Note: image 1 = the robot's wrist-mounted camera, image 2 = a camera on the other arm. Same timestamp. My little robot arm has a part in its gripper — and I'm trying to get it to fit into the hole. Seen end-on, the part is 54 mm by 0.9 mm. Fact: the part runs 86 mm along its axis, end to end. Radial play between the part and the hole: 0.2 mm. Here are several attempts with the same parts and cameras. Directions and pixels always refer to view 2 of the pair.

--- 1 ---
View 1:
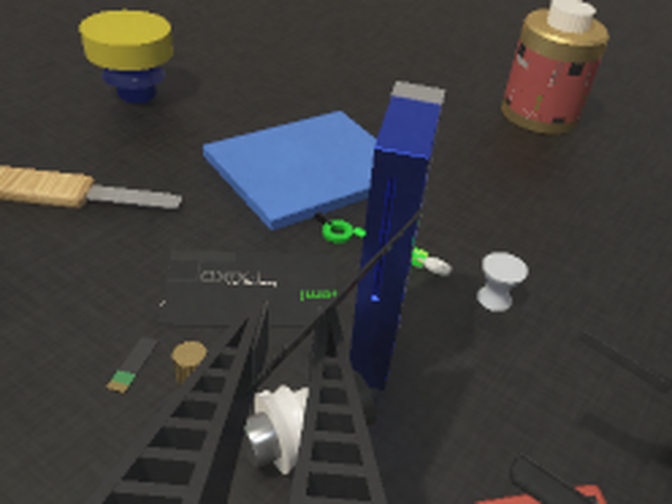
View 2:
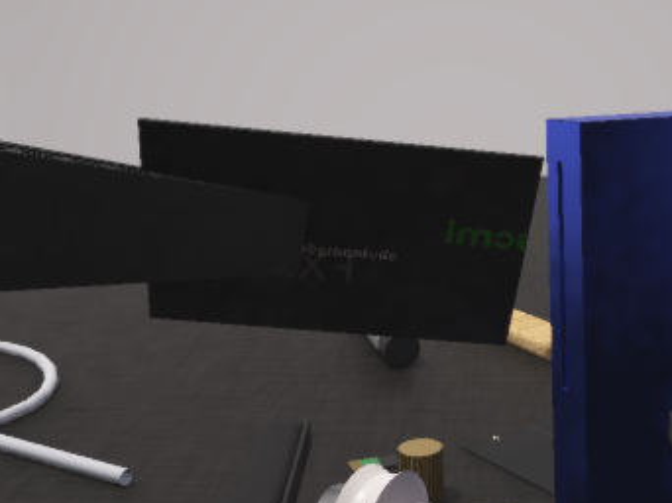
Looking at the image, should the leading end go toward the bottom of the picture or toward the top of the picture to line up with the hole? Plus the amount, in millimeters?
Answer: 5.7 mm down
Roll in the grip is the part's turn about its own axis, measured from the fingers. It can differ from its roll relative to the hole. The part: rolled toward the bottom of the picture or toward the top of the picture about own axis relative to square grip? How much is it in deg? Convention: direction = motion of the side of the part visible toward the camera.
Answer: 29.4° down
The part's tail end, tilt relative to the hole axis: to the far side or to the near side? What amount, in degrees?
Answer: 14.3° to the far side
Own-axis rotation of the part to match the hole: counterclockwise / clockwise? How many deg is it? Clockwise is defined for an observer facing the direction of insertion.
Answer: 26.7° counterclockwise
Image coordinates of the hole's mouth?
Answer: x=562, y=277
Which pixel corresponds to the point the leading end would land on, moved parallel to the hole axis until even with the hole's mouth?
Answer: x=566, y=252

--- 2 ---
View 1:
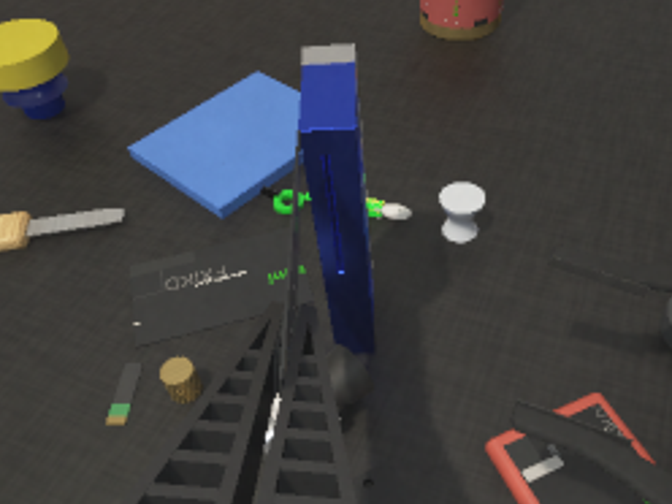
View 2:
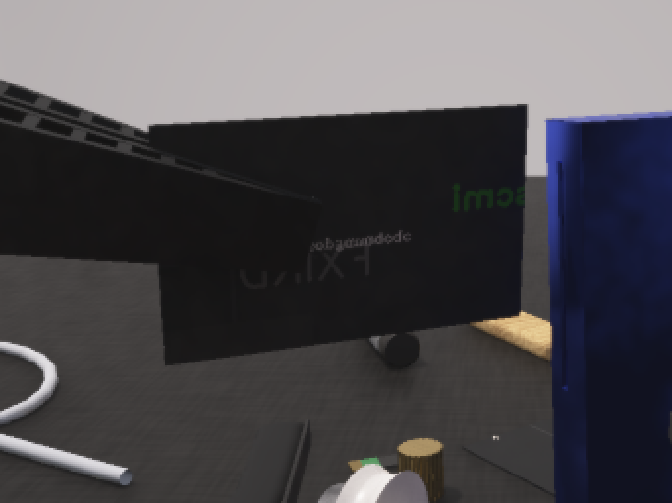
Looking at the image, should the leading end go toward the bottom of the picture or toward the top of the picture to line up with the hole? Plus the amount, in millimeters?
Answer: 16.3 mm down
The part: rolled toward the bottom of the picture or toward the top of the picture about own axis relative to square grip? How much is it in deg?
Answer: 0.1° down
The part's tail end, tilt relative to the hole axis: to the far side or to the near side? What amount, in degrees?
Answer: 0.0°
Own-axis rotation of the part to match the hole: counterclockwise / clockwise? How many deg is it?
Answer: 8.5° counterclockwise
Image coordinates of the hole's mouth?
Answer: x=562, y=277
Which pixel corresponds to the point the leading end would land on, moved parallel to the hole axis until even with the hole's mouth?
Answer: x=542, y=211

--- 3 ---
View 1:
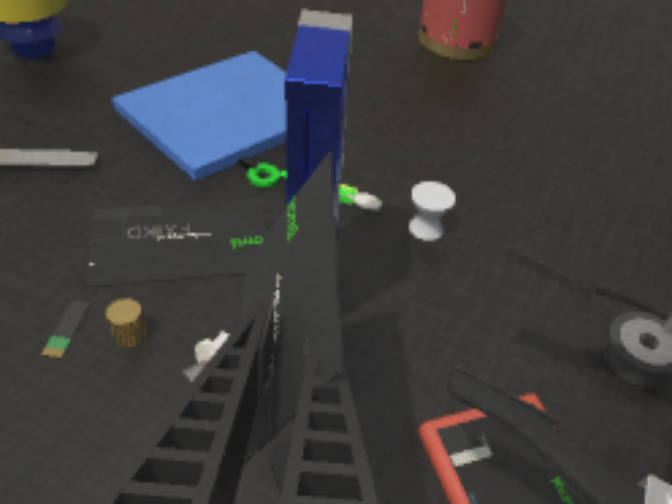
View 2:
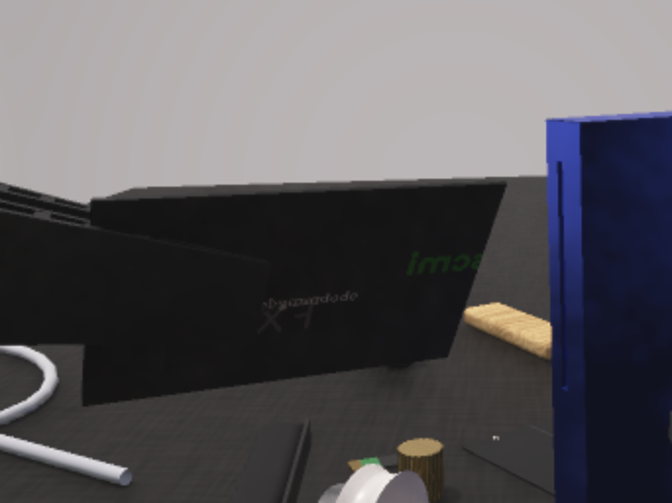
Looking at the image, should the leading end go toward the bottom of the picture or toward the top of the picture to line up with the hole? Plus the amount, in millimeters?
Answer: 3.0 mm down
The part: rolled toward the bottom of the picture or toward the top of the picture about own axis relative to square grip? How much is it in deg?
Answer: 30.5° down
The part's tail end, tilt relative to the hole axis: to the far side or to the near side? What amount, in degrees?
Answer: 7.2° to the near side
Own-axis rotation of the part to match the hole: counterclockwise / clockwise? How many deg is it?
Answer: 30.7° counterclockwise
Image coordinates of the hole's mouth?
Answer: x=562, y=277
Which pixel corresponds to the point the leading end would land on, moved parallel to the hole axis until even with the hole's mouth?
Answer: x=553, y=265
